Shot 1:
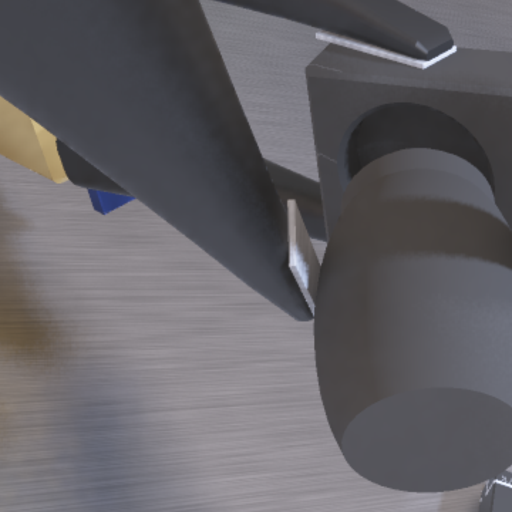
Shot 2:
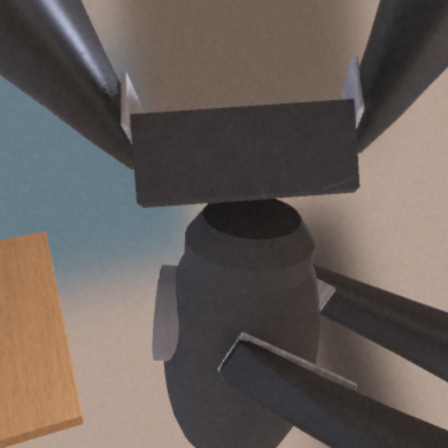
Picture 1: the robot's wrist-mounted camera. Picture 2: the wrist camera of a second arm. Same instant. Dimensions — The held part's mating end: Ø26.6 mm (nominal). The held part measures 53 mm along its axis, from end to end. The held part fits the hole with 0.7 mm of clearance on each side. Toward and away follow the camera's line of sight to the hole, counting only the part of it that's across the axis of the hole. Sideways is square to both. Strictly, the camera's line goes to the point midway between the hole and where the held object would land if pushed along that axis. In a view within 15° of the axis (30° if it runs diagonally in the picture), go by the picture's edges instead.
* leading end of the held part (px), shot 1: x=416, y=194
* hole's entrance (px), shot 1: x=414, y=179
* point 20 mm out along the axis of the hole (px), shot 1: x=378, y=239
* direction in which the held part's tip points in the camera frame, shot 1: [-0.06, -0.74, 0.67]
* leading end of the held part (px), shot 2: x=252, y=215
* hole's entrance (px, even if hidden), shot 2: x=248, y=189
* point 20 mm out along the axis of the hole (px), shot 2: x=255, y=289
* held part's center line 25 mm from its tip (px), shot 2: x=243, y=318
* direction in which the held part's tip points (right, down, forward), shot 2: [0.09, -0.92, -0.37]
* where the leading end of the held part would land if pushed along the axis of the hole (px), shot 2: x=250, y=188
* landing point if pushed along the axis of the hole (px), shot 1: x=425, y=179
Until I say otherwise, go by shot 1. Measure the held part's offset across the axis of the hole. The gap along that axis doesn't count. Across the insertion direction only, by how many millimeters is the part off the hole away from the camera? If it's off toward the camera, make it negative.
-1.3 mm
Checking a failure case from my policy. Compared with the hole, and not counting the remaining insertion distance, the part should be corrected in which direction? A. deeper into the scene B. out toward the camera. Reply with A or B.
A
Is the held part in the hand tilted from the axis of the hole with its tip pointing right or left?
left
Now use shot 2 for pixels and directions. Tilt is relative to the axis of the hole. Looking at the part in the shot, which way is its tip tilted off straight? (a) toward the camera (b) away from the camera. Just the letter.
a
